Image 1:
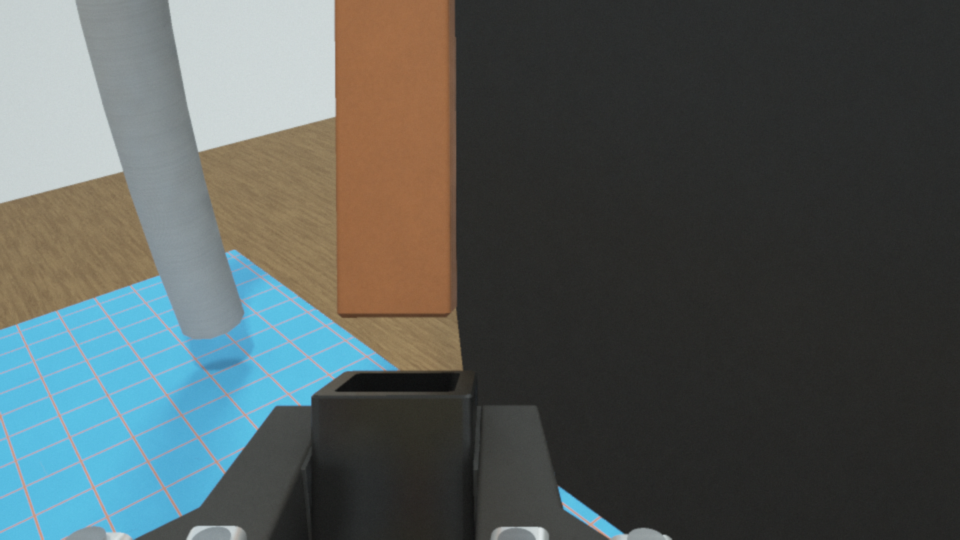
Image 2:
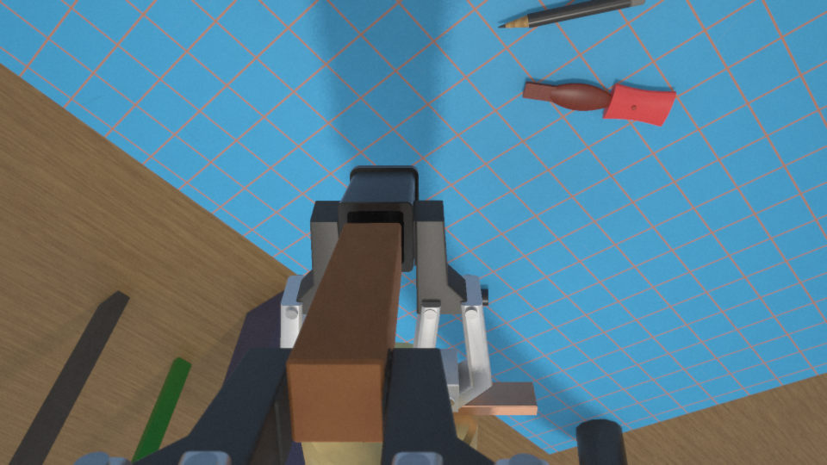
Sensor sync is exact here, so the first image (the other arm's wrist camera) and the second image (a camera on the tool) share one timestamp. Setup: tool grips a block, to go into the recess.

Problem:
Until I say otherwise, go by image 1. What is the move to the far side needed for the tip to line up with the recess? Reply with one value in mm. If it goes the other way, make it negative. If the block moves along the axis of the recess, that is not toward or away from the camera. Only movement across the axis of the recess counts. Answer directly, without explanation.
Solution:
0.0

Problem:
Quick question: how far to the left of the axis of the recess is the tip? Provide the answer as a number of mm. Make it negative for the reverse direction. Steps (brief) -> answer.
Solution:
Tip at [401, 313], recess at [401, 381]
Gap along the axis ≈ 11.1 mm
Pushed straight in, it lands at [401, 381]
Its miss has a component of 0.0 px left
Scale that way ≈ 6.15 px/mm
Offset = 0.0 / 6.15 = 0.0 mm
Answer: 0.0
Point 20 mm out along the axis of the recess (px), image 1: [400, 259]
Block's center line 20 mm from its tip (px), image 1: [400, 191]
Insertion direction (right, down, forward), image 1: [0.01, 1.00, 0.01]
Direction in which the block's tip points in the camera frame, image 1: [0.01, 1.00, 0.01]
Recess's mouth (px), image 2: [376, 238]
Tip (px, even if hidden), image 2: [373, 249]
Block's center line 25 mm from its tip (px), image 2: [366, 280]
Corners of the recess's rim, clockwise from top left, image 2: [346, 211], [403, 211], [404, 264], [349, 264]
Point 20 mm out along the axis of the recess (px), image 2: [370, 259]
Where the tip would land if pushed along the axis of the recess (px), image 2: [376, 238]
